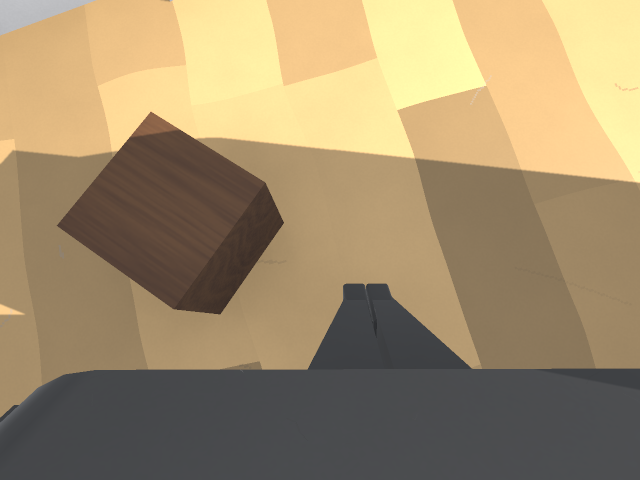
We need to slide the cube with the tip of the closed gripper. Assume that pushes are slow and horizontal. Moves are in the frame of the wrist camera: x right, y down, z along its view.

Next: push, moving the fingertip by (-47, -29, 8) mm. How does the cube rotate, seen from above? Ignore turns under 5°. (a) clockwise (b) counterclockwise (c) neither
b

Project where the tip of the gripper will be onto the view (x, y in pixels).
(216, 214)

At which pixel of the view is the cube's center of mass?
(189, 224)

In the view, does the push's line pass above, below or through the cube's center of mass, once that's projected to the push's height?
Above it

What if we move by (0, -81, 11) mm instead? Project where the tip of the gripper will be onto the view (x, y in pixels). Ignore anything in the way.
(360, 58)

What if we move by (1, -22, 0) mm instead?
(367, 237)

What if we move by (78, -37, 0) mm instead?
(623, 186)
